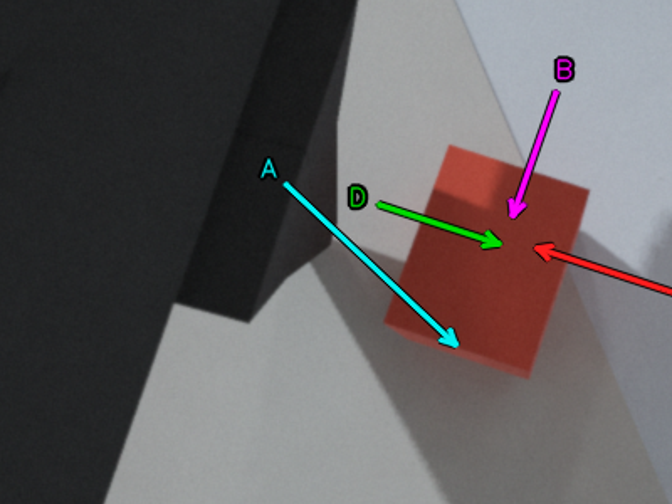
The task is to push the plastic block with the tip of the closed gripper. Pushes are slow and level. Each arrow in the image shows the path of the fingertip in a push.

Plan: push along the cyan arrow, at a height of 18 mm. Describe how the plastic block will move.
It slides, and turns counterclockwise by about 40° (seen from above).
